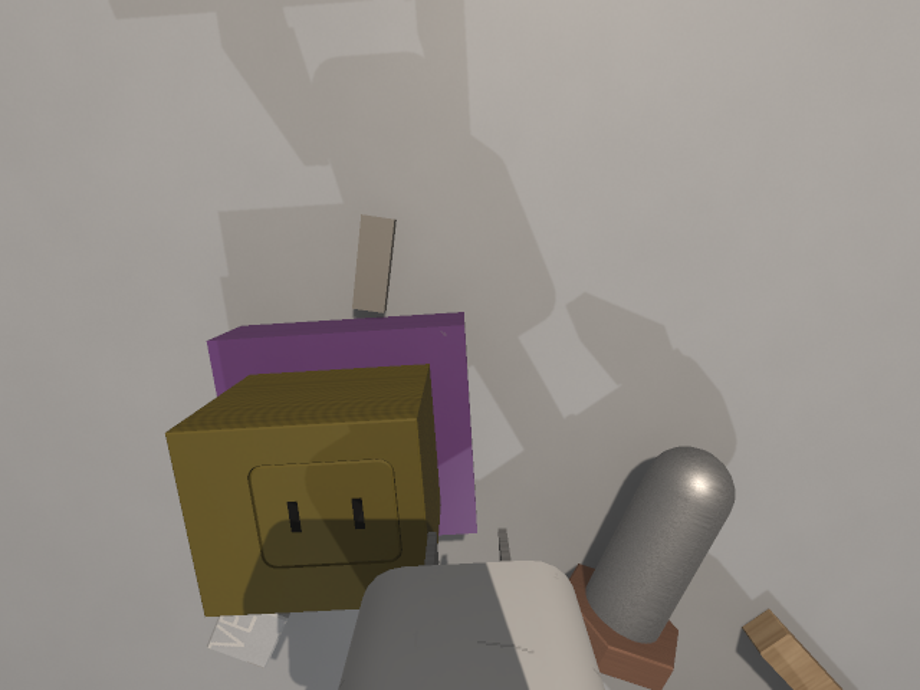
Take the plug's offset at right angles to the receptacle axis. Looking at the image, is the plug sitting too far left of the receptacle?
No

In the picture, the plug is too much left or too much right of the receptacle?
Too much right
